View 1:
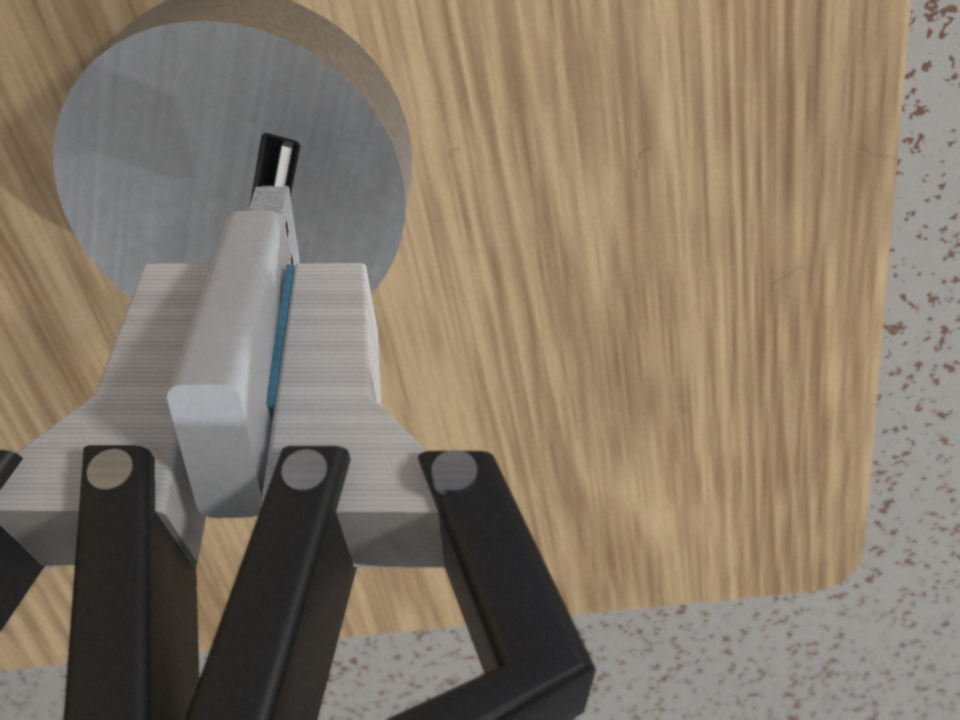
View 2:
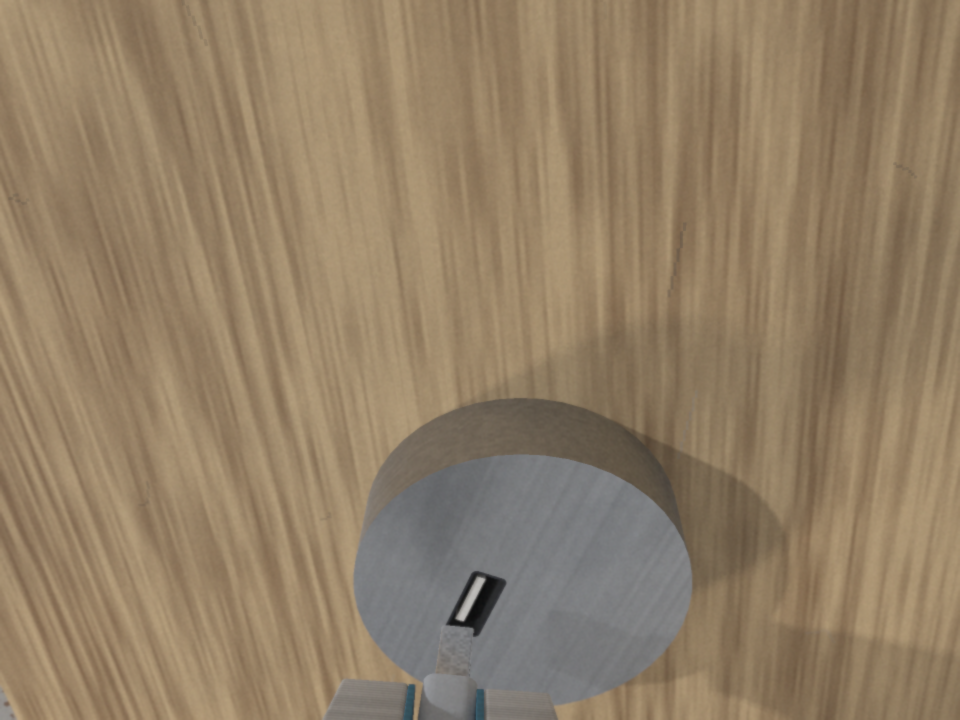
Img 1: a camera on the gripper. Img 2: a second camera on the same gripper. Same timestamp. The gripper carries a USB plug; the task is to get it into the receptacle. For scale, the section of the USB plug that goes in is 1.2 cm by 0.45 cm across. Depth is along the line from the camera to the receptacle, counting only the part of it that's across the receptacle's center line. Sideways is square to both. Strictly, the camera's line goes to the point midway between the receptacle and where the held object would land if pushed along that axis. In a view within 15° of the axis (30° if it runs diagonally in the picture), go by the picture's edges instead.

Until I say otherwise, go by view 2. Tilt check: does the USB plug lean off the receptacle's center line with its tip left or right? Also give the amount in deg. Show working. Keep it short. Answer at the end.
Tip at x=455, y=656
10 mm back along its center line: x=449, y=710
If it were straight, that would be at x=451, y=712
The difference has a component of 2.9 px left
At about 7.41 px/mm, that's 2.9 / 7.41 = 0.4 mm
Its tail end leans asin(0.4 / 10) = 2° that way, so its tip points right
Answer: 2° right
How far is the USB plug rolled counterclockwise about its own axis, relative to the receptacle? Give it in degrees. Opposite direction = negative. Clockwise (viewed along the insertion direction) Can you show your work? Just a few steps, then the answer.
Across its tip, its midline runs from x=439, y=655 to x=471, y=658
Matched to the receptacle, that would run from x=440, y=651 to x=470, y=661
So it's rolled about 17° counterclockwise
Answer: 17
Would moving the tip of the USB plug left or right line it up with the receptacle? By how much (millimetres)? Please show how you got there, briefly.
Tip at x=455, y=656, receptacle at x=475, y=604
Gap along the axis ≈ 12.1 mm
Pushed straight in, it lands at x=459, y=597
Its miss has a component of 16.6 px left
Scale that way ≈ 6.46 px/mm
Offset = 16.6 / 6.46 = 2.6 mm
Answer: 2.6 mm right
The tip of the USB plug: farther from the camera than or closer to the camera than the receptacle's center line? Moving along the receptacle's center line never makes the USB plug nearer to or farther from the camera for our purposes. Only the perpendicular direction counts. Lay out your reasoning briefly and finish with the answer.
View 2: tip at x=455, y=656, receptacle at x=475, y=604
View 1: tip at x=278, y=224, receptacle at x=274, y=177
Let g be the gap along the axis, d the offset away from view 2's camera, and s the offset to the right in view 2
s ≈ -2.6 mm
In view 2 it looks 7.4 mm out along the axis: 0.7 g + 0.72 d + 0.01 s = 7.4
In view 1 it looks 5.7 mm out along the axis: 0.47 g - 0.77 d + 0.42 s = 5.7
Solving: g = 12.1 mm, d = -1.4 mm
Answer: closer
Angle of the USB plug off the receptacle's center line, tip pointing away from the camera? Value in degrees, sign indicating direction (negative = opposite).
2
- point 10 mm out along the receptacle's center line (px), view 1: x=261, y=209
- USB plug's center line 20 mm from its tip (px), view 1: x=256, y=308
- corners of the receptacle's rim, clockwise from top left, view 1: x=264, y=134, x=298, y=143, x=283, y=217, x=251, y=209
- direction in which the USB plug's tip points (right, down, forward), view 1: [-0.02, -0.63, 0.78]
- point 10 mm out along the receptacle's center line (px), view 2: x=473, y=653
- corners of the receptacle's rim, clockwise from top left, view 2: x=474, y=572, x=504, y=581, x=476, y=635, x=447, y=626
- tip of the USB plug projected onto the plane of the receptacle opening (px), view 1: x=293, y=185
